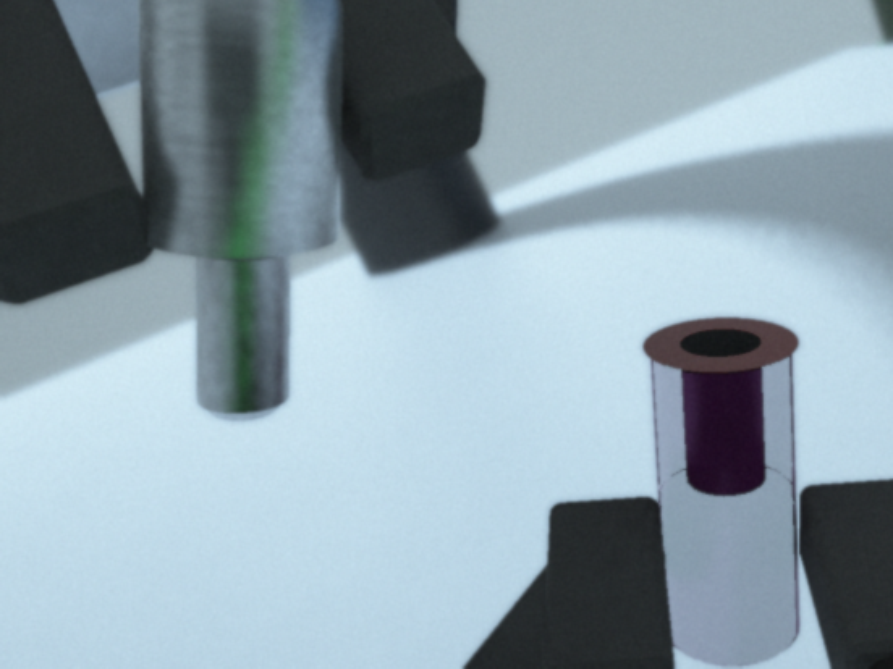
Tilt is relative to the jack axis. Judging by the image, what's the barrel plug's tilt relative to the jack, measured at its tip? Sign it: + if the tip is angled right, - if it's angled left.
-6.7°
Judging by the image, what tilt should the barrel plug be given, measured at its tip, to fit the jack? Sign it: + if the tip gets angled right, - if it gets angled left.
6.7°
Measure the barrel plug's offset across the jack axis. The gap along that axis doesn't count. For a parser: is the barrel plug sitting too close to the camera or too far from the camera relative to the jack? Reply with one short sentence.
It is too close to the camera.
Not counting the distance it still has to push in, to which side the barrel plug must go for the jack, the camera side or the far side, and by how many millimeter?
To the far side, 11.0 mm.
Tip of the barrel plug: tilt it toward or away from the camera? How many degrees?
Away, 1.5°
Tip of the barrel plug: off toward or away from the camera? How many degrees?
Toward, 1.5°
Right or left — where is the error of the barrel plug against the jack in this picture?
Left
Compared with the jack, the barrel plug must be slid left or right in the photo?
Right
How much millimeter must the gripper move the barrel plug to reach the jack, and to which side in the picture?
32.3 mm to the right
